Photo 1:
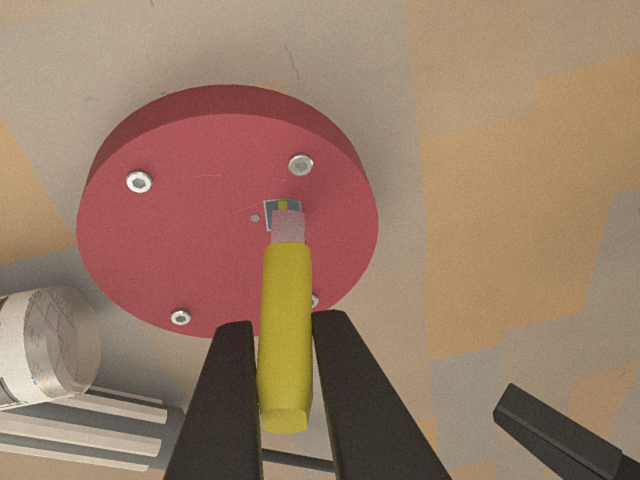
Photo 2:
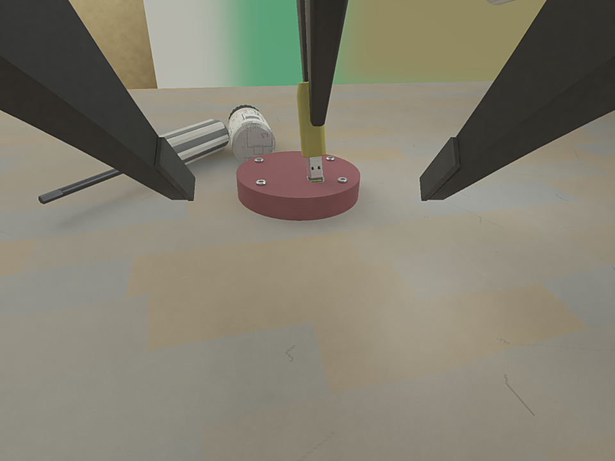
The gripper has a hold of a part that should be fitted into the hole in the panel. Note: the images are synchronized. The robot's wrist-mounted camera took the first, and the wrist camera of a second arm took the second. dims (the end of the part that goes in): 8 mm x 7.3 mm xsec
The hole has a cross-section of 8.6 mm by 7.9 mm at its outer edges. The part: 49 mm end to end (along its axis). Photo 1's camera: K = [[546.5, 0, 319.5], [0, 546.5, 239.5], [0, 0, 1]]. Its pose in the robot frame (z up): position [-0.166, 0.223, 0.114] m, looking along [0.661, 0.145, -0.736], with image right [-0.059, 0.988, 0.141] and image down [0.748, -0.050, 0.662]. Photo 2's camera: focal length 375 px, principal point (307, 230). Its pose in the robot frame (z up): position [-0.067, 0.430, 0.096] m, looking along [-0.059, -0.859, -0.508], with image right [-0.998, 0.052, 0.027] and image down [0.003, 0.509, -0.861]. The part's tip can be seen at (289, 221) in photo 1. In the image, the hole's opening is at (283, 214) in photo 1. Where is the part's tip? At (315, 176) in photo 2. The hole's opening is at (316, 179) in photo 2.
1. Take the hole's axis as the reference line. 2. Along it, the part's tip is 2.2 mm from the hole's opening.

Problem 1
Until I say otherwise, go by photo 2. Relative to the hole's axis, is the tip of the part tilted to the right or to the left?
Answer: right
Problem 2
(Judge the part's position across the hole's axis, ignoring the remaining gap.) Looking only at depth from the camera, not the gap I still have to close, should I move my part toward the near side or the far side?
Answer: Toward the far side.
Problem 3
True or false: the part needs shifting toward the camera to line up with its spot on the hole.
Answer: False
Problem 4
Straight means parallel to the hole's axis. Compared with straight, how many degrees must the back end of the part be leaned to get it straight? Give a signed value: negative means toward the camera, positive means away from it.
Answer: -6.1°
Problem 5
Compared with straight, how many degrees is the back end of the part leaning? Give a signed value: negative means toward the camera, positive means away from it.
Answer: +6.1°
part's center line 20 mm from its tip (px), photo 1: (287, 288)
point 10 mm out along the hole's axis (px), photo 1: (287, 242)
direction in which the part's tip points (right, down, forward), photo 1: [-0.02, -0.74, 0.68]
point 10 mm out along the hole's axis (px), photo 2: (316, 162)
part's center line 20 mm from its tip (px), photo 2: (312, 140)
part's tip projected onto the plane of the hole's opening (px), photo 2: (315, 180)
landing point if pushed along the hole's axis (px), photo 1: (288, 215)
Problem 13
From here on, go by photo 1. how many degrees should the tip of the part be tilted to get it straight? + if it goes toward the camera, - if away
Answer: -5.0°
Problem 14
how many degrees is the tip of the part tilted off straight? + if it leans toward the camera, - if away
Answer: +5.0°
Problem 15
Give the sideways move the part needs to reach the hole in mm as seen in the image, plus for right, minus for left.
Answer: -1.1 mm
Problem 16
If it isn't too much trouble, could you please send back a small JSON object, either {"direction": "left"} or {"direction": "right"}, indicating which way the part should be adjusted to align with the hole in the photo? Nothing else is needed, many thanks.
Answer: {"direction": "left"}
